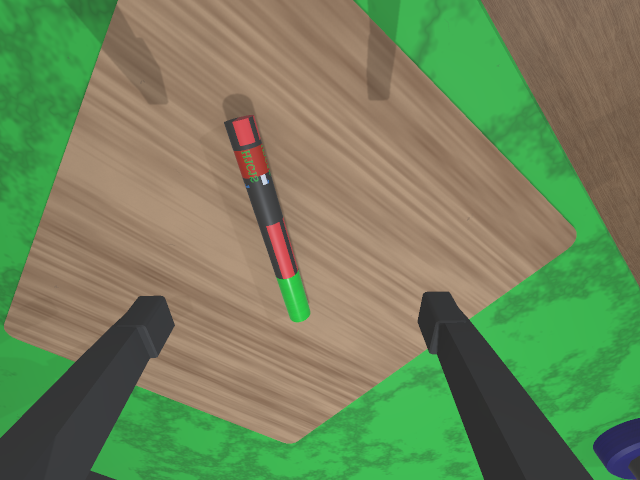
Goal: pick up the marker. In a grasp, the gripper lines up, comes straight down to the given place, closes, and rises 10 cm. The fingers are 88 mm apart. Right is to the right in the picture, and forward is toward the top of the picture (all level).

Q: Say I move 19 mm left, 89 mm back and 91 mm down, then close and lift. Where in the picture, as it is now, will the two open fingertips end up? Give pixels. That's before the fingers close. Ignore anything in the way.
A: (225, 313) and (340, 311)

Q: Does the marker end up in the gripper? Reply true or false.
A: true

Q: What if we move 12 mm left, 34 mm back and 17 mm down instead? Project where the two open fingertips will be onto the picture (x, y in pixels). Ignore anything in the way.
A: (177, 340) and (369, 337)

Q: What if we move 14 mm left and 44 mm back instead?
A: (163, 388) and (369, 385)
